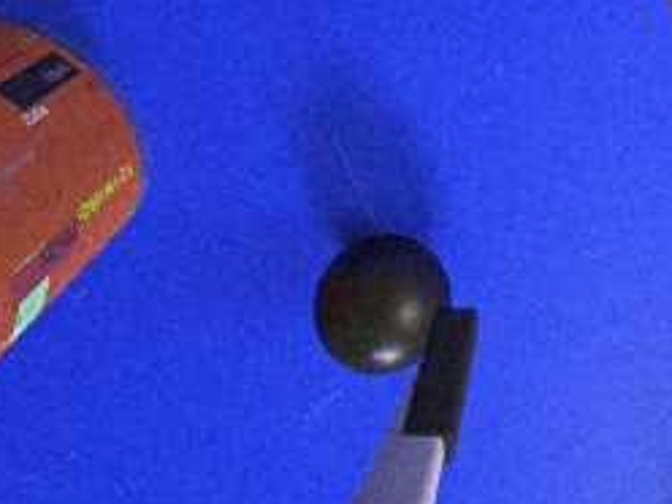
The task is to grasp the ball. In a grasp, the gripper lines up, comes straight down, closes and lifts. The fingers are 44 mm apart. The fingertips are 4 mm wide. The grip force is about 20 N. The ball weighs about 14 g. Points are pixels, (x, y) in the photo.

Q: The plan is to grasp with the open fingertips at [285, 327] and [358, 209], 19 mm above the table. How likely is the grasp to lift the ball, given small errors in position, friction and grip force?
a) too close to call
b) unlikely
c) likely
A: b
